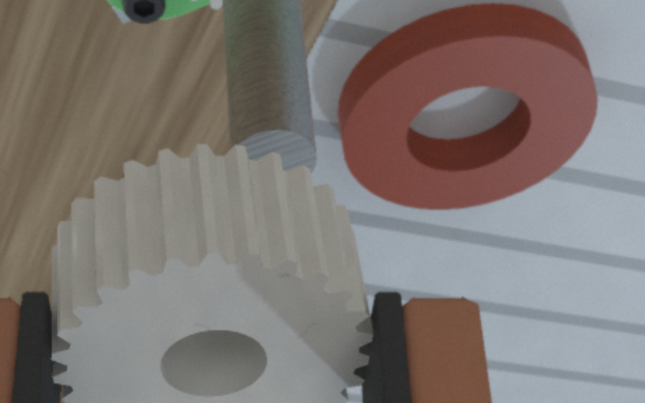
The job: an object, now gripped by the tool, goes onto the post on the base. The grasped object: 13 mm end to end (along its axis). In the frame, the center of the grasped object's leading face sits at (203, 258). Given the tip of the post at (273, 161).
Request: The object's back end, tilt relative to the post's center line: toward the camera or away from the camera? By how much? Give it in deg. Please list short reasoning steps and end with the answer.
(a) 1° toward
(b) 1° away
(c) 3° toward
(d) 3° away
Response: If it were straight, the object would be seen about 50° from end-on
It's seen about 47° from end-on
Its back end leans 50 - 47 = 3° toward the camera, so its leading end points away from the camera
Answer: c
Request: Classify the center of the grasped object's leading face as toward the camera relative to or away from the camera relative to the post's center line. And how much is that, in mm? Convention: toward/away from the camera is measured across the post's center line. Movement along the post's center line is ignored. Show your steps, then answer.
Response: Leading end at (203, 258), post at (273, 161)
Gap along the axis ≈ 15.0 mm
Pushed straight on, it lands at (200, 150)
Its miss has a component of 15.8 px toward the camera
Scale that way ≈ 6.62 px/mm
Offset = 15.8 / 6.62 = 2.4 mm
Answer: toward, 2.4 mm
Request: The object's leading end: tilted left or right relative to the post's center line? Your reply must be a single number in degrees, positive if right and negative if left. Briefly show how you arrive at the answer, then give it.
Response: Leading end at (203, 258)
10 mm back along its center line: (211, 335)
If it were straight, that would be at (206, 339)
The difference has a component of 4.9 px right
At about 10.46 px/mm, that's 4.9 / 10.46 = 0.5 mm
Its back end leans asin(0.5 / 10) = 3° that way, so its leading end points left
Answer: -3
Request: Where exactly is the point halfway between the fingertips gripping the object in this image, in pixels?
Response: (211, 330)
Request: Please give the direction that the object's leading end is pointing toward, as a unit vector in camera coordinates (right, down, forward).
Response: [-0.07, -0.80, 0.59]
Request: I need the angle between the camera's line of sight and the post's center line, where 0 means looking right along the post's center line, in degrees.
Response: 46°
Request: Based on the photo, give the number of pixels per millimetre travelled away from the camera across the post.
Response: 6.5
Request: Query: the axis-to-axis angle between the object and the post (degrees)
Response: 4°
